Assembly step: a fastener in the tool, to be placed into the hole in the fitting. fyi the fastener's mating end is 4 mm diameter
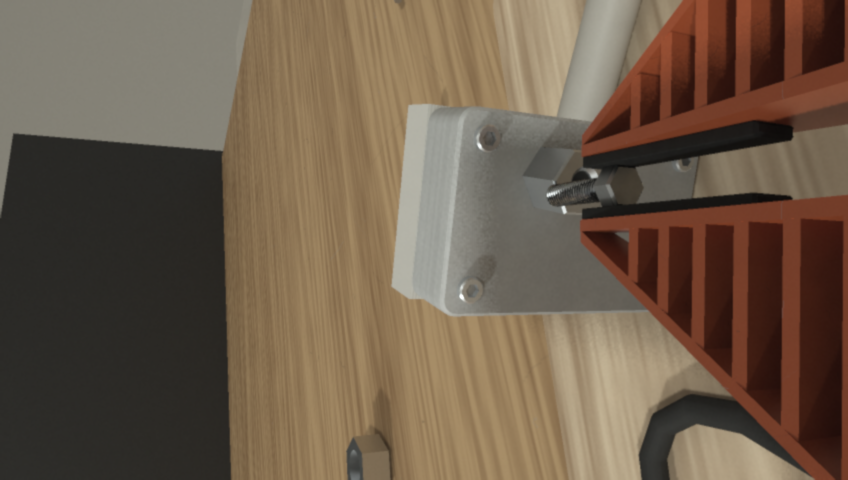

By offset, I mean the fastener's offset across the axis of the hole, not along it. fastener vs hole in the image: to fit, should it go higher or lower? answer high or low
high
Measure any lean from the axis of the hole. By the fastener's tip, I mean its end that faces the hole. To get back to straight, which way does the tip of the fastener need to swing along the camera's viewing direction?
Toward the camera
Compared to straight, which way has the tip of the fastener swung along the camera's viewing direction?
Away from the camera
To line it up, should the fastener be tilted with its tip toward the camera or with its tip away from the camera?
Tilt it 2° with its tip toward the camera.
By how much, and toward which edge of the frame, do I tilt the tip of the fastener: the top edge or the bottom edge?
11° toward the top edge
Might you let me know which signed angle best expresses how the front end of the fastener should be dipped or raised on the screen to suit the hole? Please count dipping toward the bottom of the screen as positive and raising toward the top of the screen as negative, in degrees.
-11°
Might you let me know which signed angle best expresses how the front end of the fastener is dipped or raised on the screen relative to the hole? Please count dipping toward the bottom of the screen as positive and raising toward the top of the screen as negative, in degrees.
+11°
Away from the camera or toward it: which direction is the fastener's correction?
Away from the camera.
